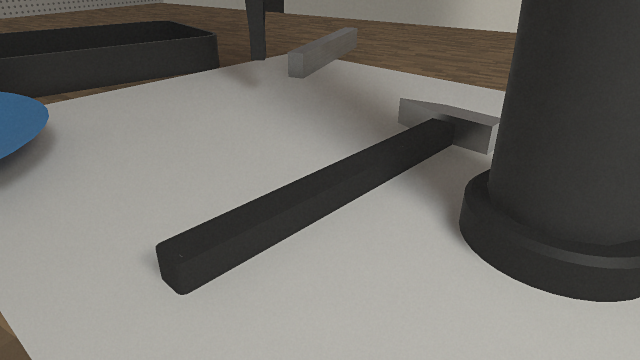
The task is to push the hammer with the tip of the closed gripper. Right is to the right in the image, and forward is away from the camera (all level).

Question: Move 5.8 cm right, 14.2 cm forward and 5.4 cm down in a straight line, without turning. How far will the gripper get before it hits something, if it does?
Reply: About 6.4 cm
